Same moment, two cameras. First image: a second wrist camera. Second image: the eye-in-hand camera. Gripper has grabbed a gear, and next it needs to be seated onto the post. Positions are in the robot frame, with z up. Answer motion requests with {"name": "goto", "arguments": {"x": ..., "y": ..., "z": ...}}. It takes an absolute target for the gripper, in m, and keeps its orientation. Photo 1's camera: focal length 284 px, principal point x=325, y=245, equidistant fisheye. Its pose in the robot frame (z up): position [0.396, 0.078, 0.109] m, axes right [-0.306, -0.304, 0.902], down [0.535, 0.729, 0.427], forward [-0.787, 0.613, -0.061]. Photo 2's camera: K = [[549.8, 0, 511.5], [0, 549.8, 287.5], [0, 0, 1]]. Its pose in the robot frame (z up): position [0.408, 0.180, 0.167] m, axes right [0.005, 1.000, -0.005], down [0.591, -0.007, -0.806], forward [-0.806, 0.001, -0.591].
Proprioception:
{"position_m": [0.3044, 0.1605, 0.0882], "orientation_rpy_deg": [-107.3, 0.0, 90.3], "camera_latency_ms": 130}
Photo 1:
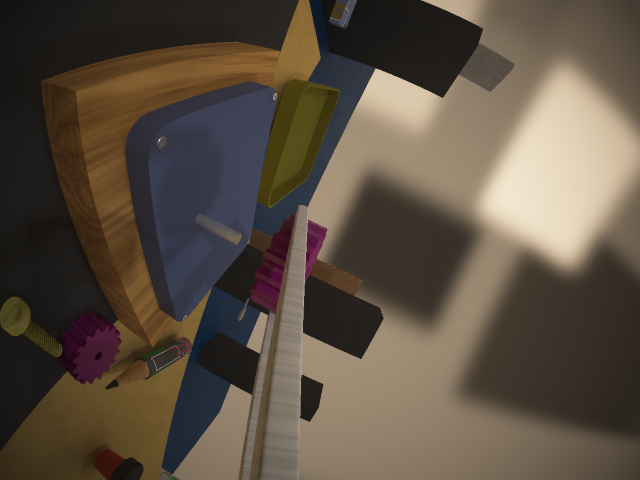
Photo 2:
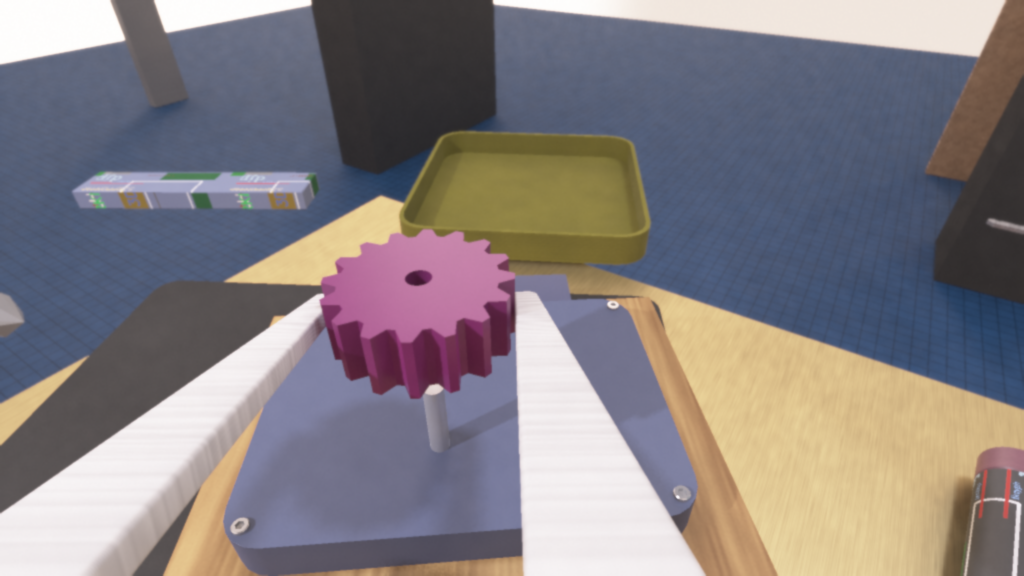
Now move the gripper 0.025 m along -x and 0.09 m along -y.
{"name": "goto", "arguments": {"x": 0.2794, "y": 0.0705, "z": 0.0882}}

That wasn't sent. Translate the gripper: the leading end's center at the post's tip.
{"name": "goto", "arguments": {"x": 0.3042, "y": 0.1605, "z": 0.0699}}

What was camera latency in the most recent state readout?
130 ms
